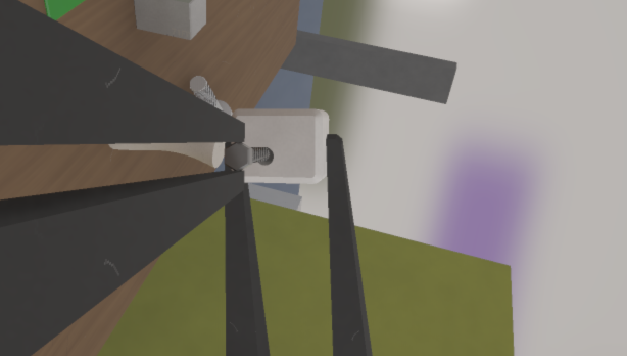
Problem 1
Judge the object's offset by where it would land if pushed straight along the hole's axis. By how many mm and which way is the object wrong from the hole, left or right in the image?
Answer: 0.8 mm right
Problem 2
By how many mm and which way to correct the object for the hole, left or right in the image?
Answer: 0.8 mm left
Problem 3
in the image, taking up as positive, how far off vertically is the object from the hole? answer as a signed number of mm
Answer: +0.9 mm
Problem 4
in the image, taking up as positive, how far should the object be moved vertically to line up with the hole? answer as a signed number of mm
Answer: -0.9 mm
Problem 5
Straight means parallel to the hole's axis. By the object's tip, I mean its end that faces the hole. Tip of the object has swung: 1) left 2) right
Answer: 2
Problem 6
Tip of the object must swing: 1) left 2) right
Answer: 1
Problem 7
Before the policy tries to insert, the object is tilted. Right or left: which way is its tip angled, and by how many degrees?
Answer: Right, 2 degrees
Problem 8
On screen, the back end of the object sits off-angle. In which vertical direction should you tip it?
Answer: Down
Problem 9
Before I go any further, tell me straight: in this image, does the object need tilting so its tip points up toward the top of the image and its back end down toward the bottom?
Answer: Yes
